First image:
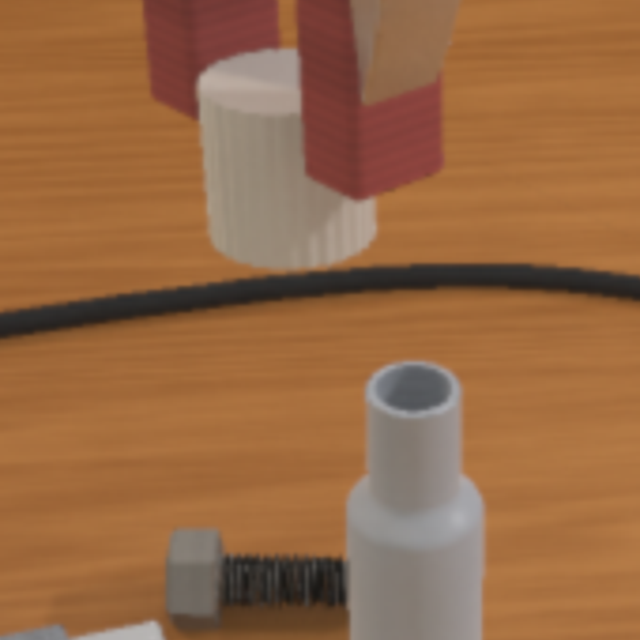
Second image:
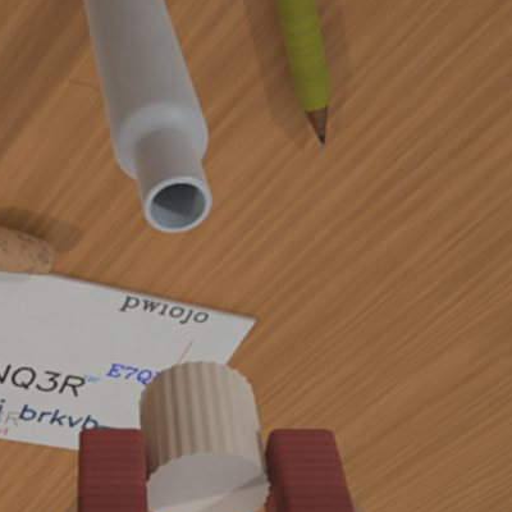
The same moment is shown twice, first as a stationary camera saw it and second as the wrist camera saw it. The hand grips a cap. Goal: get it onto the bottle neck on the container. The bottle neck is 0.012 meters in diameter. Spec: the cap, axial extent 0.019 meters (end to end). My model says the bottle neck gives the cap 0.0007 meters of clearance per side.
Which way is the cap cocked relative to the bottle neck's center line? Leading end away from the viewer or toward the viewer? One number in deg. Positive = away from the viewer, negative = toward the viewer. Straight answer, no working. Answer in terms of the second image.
5
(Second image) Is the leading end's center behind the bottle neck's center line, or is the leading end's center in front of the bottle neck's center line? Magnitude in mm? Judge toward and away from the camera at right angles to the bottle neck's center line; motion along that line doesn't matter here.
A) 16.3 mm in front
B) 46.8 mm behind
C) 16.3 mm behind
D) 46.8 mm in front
C
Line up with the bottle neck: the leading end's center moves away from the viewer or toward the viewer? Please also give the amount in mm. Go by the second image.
Toward, 16.3 mm
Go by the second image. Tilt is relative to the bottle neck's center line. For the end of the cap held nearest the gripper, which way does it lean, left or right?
left
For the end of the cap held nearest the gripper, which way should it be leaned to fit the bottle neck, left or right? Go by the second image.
right
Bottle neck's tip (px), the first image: (413, 388)
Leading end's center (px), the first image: (293, 232)
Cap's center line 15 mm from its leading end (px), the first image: (285, 110)
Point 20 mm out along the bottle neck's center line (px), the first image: (411, 256)
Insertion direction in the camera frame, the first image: [-0.07, 0.78, 0.63]
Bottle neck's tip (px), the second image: (177, 206)
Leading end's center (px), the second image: (196, 402)
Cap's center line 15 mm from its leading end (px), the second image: (204, 473)
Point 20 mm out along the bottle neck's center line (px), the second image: (198, 282)
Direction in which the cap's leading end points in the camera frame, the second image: [0.00, -0.68, 0.73]
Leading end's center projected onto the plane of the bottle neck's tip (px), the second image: (167, 279)
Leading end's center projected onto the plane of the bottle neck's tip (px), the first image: (303, 439)
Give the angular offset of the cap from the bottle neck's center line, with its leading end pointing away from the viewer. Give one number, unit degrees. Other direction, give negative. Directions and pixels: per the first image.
-7
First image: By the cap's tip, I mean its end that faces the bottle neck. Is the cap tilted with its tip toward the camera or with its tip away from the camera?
It's tilted 7° with its tip toward the camera.
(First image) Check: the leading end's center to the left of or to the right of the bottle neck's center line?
Left
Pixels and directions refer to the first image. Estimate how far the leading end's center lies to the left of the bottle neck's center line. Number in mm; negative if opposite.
13.8
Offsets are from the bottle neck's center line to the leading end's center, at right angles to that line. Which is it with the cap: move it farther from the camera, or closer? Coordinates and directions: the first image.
Move it farther from the camera, 10.1 mm.
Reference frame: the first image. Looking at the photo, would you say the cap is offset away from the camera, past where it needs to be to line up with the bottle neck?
No
